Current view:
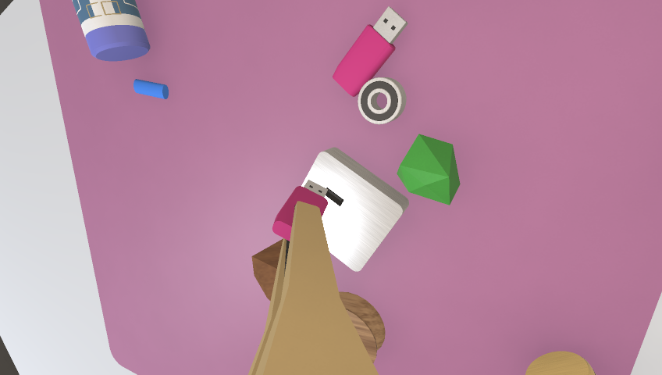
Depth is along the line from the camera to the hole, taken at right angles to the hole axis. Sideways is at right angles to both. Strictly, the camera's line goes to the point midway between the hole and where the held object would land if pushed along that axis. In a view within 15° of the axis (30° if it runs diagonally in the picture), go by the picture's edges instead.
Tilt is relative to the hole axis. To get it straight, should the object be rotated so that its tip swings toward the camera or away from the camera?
Toward the camera
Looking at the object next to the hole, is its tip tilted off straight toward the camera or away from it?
Its tip is tilted off away from the camera.
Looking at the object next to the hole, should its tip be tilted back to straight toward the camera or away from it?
Its tip should be tilted back toward the camera.
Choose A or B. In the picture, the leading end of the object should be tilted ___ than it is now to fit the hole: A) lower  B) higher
A
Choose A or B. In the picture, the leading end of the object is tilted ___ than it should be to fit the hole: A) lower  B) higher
B
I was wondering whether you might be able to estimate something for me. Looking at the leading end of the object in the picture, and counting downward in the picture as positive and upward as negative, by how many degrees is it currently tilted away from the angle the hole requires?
-15°
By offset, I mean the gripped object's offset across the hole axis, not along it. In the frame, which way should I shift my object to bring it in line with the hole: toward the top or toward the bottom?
bottom
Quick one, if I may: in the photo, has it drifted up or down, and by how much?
Up, 9.4 mm
